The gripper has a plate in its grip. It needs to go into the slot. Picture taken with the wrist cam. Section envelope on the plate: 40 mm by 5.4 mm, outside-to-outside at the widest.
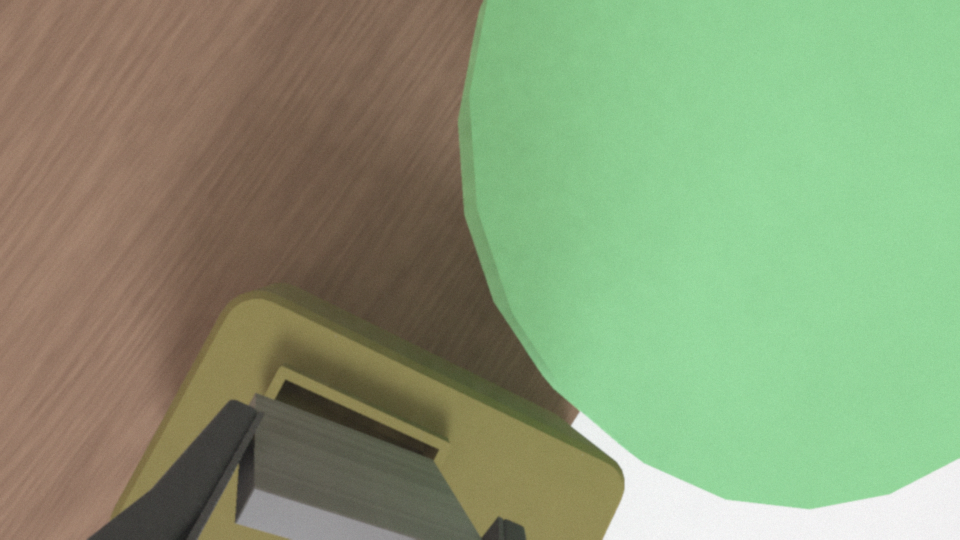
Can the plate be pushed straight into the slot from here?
No. Swing the plate's rear end 9° left and 7° towards the camera, pivoting on its leading end. Move the plate 3 mm right and 3 mm away from the camera. Then push it straight in.
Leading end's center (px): (343, 439)
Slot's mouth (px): (358, 426)
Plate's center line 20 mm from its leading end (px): (359, 489)
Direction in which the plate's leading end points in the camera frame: [-0.35, -0.15, 0.92]
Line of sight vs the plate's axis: 26°
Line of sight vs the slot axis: 16°
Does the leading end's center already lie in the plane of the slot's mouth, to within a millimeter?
No
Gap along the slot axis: 19 mm
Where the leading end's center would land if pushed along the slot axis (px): (345, 414)
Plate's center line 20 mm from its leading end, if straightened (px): (341, 476)
